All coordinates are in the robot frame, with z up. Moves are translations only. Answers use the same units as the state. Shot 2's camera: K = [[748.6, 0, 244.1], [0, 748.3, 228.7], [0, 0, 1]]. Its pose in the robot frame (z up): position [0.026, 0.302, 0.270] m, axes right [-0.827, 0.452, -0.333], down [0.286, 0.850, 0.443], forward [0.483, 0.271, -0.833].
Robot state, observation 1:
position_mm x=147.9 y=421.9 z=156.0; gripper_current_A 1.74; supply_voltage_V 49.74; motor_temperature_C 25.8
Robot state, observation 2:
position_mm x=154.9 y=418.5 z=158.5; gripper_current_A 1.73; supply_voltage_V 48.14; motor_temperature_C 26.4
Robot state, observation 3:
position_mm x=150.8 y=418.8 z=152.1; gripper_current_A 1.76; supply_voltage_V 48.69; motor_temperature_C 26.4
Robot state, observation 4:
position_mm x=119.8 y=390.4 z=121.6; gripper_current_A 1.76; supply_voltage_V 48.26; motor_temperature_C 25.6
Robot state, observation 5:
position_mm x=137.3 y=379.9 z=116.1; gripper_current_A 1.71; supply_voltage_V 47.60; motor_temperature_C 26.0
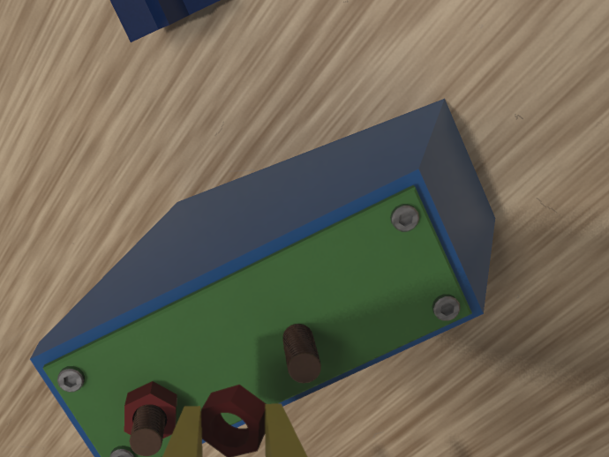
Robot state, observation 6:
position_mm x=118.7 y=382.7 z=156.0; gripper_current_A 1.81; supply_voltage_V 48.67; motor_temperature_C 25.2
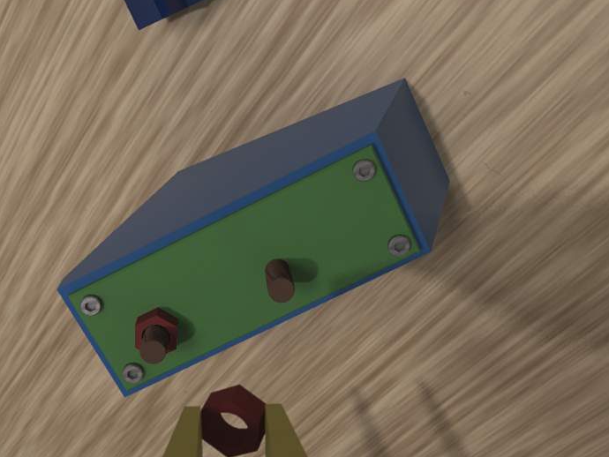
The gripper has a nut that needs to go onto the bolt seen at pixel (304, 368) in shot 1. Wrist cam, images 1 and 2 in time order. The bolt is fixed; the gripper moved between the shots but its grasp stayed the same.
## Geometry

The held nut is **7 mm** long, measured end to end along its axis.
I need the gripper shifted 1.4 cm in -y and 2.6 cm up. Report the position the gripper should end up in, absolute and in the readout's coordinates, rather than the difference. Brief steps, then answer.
Now at x=118.7 y=382.7 z=156.0
Move by x=0.0 y=-14.0 z=26.0
x: 118.7 + 0.0 = 118.7
y: 382.7 - 14.0 = 368.7
z: 156.0 + 26.0 = 182.0
Answer: x=118.7 y=368.7 z=182.0
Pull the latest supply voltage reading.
48.67 V
